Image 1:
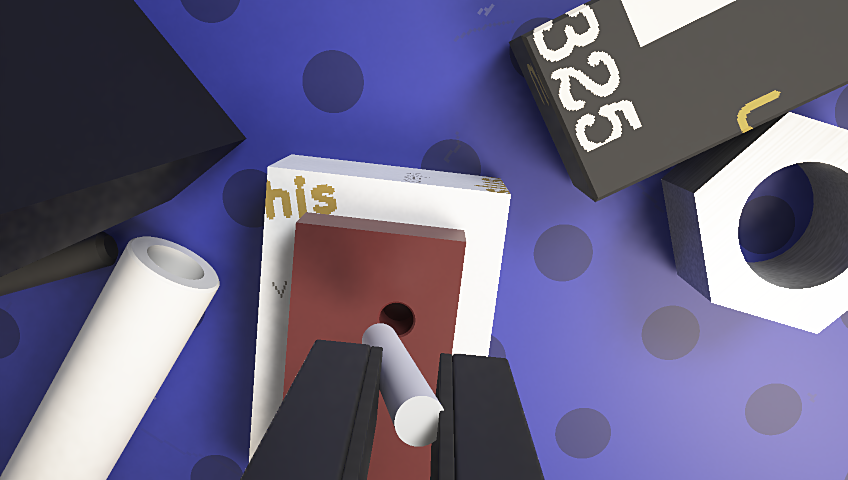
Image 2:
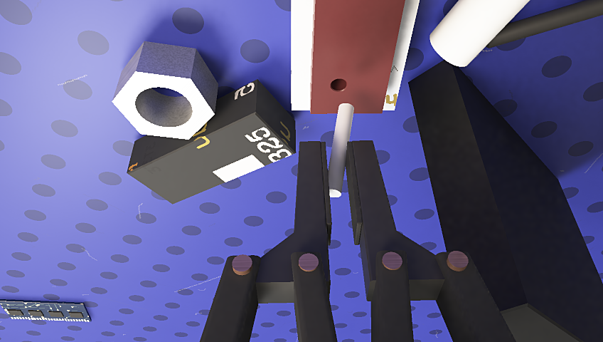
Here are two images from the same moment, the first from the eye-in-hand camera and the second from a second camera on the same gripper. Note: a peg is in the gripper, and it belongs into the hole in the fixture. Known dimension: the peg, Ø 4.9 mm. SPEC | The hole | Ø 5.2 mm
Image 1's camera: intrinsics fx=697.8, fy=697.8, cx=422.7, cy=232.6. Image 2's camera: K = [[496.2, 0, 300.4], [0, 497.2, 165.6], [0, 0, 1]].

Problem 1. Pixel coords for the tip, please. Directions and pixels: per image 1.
(379, 340)

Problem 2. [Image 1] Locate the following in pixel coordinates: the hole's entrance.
(396, 319)

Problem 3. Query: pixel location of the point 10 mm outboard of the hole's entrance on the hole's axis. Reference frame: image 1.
(392, 344)

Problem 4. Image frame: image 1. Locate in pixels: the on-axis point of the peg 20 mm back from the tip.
(402, 385)

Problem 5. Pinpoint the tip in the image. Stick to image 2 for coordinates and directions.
(346, 108)

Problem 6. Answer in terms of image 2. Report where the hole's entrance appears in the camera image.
(338, 85)

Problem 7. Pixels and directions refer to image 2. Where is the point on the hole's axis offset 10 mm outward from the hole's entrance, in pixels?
(341, 106)

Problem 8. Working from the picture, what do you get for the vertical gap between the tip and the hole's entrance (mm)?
10

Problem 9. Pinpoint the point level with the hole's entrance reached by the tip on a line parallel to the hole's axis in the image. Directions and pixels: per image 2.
(344, 86)

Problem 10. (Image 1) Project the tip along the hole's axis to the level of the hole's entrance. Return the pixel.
(385, 316)

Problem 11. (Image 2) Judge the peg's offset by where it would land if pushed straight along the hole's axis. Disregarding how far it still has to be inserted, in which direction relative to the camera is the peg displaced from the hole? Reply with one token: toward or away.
away

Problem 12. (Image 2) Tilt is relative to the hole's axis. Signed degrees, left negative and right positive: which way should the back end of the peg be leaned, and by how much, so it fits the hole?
+12.0°

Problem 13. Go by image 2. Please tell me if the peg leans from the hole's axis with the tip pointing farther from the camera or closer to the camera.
Closer

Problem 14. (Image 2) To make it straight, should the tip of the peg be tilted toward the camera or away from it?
The tip should be tilted 6.5° away from the camera.

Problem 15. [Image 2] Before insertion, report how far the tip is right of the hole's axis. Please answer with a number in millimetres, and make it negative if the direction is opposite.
+2

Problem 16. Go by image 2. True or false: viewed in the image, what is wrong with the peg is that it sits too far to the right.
True
